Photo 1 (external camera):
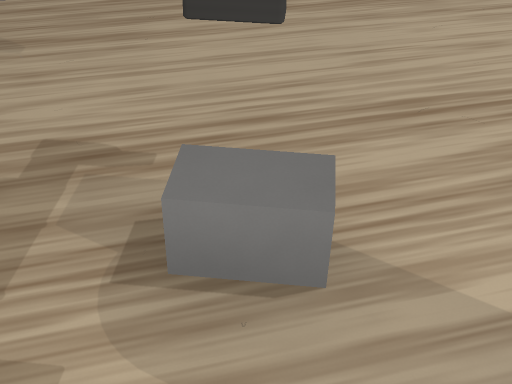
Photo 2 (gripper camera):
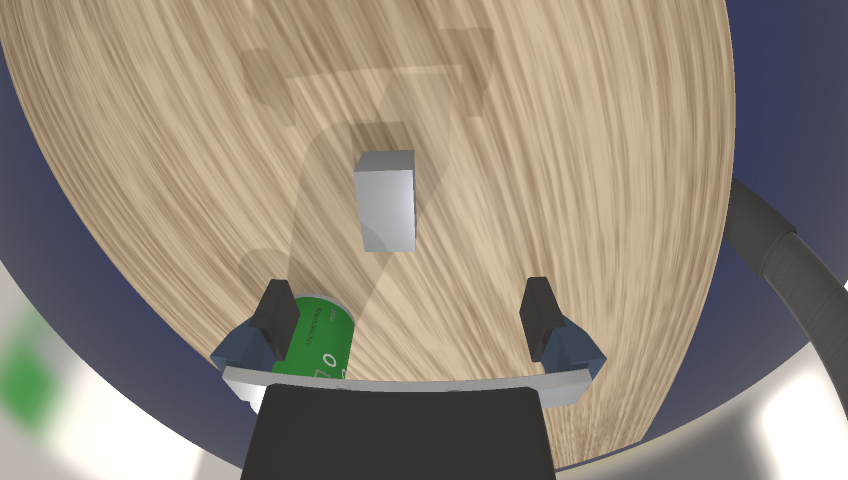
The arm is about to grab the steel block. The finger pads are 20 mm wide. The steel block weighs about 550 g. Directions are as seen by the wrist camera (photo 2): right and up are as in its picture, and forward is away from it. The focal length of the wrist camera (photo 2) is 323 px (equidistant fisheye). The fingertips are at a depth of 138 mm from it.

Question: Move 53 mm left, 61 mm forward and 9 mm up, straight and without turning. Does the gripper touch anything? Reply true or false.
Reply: false

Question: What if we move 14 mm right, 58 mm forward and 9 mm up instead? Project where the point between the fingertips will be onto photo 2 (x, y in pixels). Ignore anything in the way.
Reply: [433, 268]

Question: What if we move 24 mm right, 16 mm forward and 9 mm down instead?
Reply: [457, 310]

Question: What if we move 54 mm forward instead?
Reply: [411, 282]

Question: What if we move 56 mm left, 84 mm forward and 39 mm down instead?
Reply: [336, 329]

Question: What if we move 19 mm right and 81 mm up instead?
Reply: [448, 116]

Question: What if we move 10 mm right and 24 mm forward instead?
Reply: [428, 290]

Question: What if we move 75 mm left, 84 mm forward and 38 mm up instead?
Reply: [308, 222]

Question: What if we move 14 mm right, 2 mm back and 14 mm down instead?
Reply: [438, 332]
